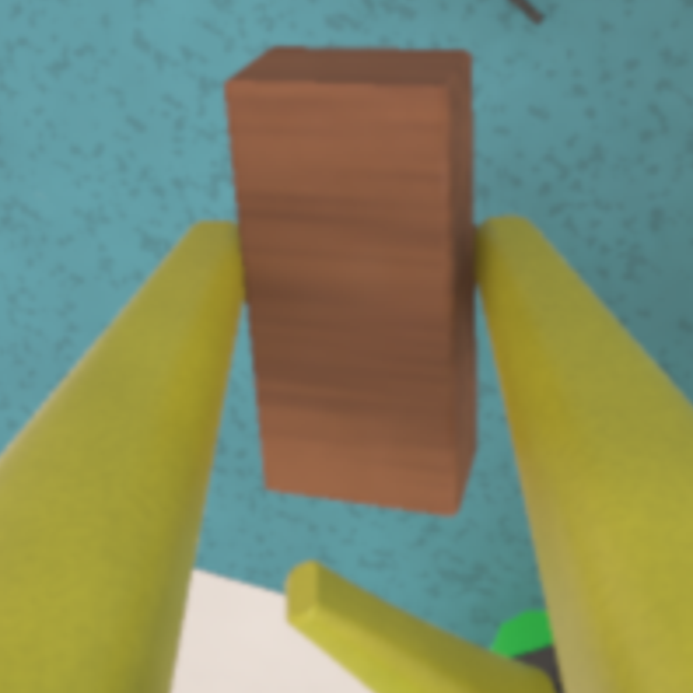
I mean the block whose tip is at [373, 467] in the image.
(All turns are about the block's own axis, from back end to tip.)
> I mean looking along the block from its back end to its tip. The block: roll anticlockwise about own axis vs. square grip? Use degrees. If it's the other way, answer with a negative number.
-16
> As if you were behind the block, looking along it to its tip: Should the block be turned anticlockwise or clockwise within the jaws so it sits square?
Anticlockwise
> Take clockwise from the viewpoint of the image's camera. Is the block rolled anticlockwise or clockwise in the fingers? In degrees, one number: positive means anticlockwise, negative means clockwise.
-16
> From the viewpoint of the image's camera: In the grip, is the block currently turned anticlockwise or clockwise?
Clockwise
